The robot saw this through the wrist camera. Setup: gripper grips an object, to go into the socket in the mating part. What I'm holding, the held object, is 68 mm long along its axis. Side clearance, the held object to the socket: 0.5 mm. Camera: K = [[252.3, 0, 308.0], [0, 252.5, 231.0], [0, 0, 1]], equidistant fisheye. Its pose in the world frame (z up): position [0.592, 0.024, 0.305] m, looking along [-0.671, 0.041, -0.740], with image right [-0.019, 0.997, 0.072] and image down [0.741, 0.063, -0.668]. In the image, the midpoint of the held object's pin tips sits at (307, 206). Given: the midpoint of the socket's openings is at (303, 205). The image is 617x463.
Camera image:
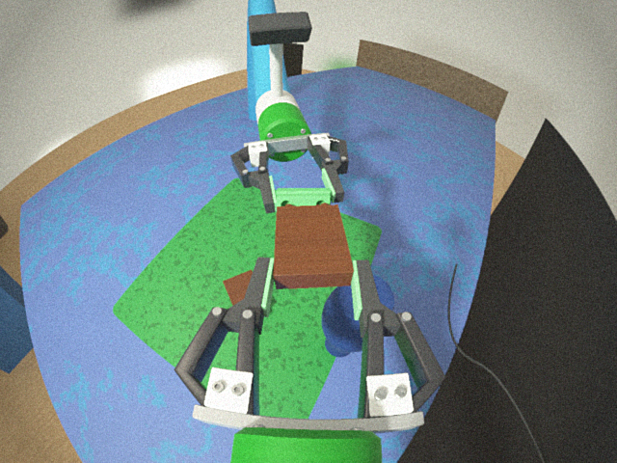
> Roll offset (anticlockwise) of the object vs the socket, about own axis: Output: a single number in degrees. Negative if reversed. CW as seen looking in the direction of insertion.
0
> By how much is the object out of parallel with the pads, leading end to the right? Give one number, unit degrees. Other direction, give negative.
-5
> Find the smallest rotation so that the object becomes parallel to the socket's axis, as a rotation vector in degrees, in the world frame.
[2, -20, -4]
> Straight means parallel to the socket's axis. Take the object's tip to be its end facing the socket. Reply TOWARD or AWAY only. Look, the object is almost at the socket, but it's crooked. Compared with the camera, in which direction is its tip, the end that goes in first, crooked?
TOWARD
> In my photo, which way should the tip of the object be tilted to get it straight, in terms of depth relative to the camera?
Away from the camera
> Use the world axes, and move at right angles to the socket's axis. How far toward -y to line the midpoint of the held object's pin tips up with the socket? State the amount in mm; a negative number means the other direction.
3
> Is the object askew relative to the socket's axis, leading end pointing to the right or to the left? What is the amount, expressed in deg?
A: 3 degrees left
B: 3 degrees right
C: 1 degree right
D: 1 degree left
A
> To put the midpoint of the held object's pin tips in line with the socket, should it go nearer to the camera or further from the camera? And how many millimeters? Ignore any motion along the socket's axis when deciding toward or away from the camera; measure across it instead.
0 mm
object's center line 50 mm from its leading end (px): (311, 257)
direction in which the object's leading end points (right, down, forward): [-0.06, -0.68, 0.73]
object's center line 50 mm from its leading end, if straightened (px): (307, 231)
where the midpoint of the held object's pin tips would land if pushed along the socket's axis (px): (306, 205)
